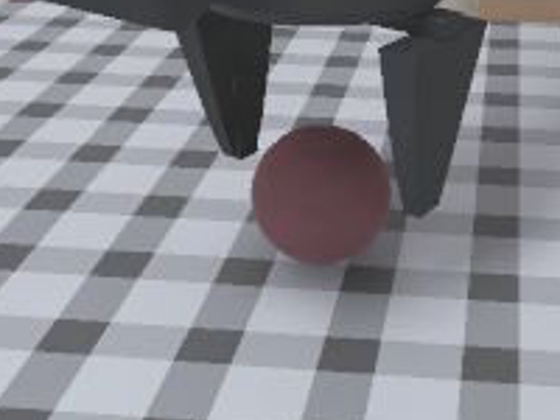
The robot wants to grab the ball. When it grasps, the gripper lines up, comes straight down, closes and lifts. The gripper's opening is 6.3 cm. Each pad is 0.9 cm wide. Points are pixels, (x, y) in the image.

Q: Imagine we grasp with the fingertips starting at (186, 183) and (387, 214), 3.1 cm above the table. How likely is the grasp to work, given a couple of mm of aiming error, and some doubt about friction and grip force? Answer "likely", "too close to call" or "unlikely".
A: unlikely
